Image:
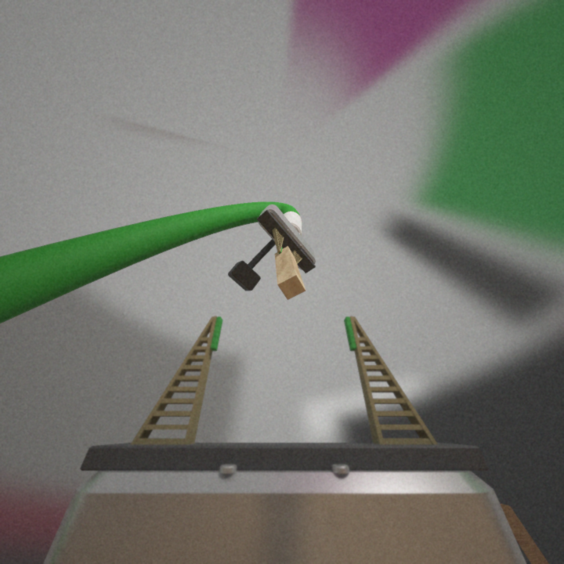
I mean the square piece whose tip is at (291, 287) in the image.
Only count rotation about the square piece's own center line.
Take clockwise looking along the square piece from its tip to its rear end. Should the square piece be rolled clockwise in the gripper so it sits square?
No
